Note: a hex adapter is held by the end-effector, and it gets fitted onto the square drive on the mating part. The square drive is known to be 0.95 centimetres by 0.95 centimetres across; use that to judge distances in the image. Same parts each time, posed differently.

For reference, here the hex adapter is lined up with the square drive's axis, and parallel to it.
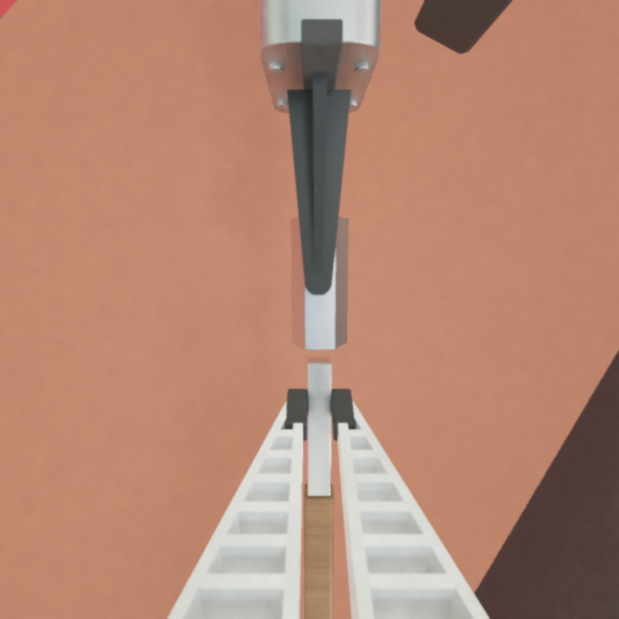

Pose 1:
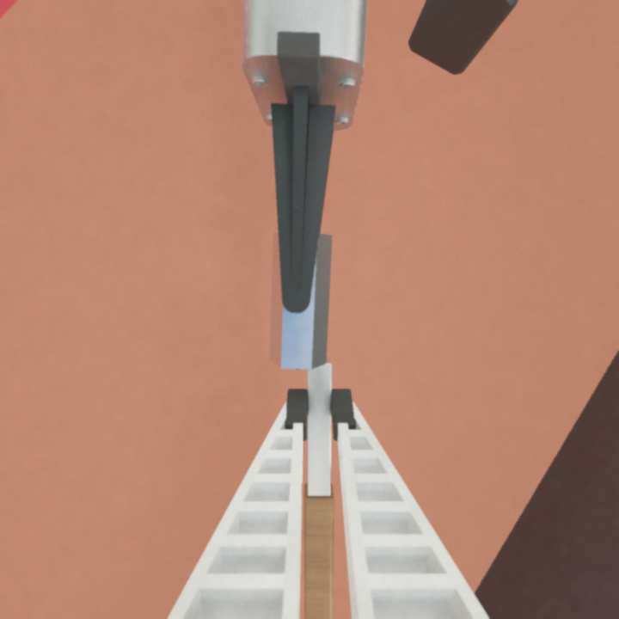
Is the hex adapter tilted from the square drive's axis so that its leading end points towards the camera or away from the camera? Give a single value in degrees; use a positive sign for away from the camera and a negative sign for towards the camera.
-2

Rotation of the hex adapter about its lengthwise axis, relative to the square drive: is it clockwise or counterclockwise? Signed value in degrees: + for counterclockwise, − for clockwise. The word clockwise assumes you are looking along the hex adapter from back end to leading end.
-2

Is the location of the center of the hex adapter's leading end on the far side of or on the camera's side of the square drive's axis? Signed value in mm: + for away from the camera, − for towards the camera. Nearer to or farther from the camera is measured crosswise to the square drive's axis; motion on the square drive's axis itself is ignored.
-6.7

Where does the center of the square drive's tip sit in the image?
(319,360)

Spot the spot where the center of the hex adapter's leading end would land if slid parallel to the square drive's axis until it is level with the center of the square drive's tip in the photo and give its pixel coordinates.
(297,365)

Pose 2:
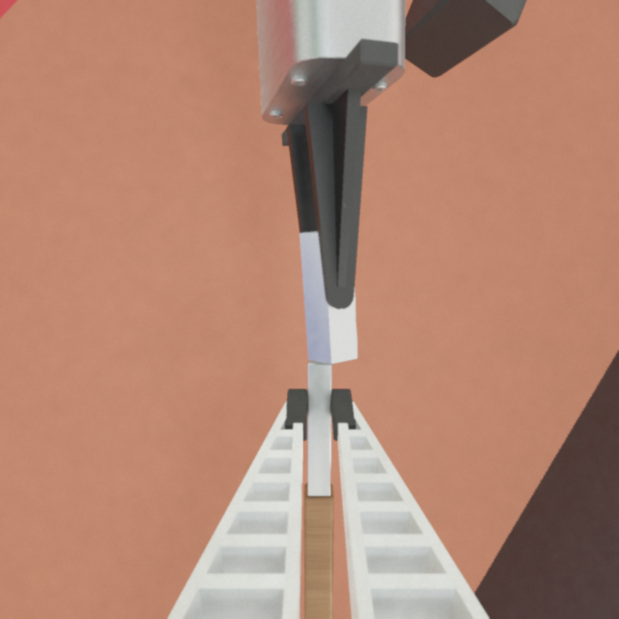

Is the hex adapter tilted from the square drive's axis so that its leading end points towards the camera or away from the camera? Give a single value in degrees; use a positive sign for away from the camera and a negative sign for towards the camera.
3

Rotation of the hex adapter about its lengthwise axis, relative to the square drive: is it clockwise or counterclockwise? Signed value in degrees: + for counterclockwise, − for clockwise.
23

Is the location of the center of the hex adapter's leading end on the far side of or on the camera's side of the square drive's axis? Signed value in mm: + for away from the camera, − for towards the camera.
0.8

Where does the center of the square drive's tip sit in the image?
(319,360)

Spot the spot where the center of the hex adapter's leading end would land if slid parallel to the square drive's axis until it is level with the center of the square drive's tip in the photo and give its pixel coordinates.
(333,359)

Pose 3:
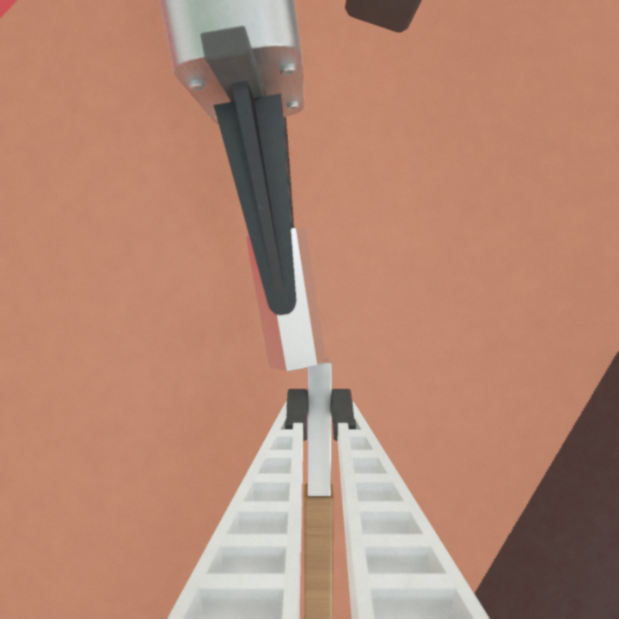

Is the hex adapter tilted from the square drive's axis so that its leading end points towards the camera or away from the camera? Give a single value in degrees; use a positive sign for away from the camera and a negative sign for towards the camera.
1

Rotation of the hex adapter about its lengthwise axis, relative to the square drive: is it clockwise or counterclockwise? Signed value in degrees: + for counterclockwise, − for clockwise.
11

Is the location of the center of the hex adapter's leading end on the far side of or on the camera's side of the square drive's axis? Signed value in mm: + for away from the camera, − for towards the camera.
-8.2

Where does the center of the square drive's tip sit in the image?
(319,360)

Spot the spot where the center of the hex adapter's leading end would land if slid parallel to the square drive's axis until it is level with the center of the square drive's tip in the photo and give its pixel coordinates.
(297,366)

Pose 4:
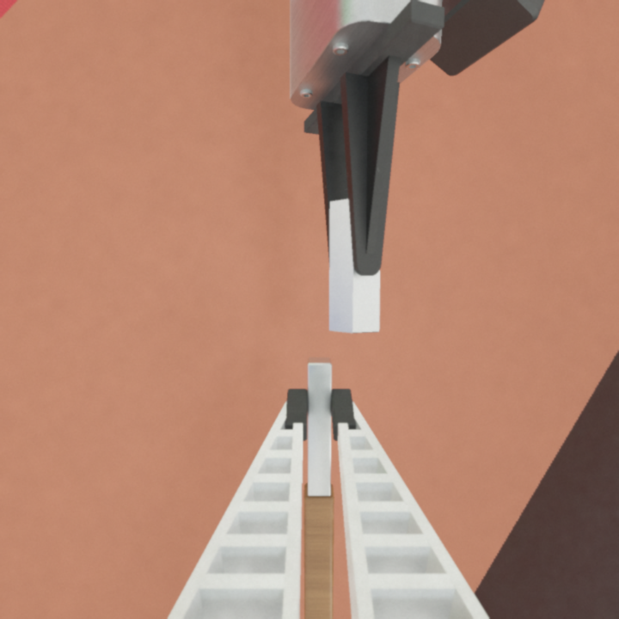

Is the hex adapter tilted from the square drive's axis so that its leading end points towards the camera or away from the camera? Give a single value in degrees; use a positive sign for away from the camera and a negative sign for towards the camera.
-5

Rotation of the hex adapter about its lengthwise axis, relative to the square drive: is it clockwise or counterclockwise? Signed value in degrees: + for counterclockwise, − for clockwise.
19

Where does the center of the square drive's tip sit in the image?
(319,360)

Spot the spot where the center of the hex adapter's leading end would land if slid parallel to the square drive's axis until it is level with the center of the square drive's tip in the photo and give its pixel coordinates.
(354,360)

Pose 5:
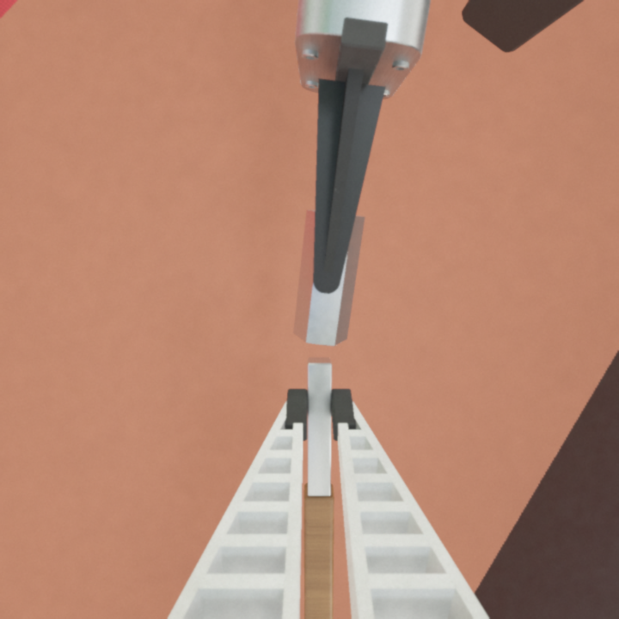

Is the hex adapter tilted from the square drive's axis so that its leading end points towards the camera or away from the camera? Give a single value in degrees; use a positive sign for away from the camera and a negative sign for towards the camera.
6

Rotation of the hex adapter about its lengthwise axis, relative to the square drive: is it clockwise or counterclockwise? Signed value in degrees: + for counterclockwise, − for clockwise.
-1

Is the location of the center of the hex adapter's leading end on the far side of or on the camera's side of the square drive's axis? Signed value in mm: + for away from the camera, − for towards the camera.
2.9

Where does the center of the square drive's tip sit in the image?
(319,360)

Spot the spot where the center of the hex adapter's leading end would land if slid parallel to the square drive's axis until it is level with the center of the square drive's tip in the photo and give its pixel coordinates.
(320,358)

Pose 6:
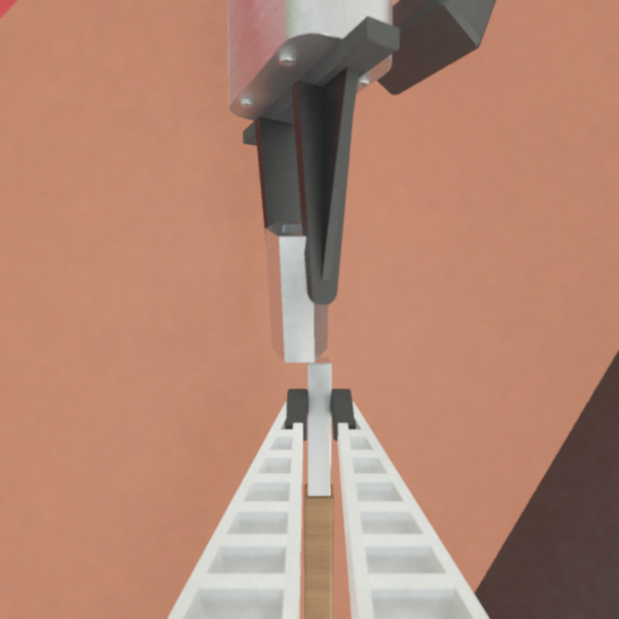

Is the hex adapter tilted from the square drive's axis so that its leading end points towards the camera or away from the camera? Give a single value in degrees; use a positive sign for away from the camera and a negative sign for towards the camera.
18

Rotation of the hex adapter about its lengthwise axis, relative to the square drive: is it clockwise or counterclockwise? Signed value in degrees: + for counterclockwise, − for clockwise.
0

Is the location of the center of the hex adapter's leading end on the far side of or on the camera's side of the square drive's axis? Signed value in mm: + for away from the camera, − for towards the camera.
-1.0

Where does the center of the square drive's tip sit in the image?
(319,360)

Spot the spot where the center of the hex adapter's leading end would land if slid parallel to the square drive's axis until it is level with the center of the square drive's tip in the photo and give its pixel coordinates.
(300,360)
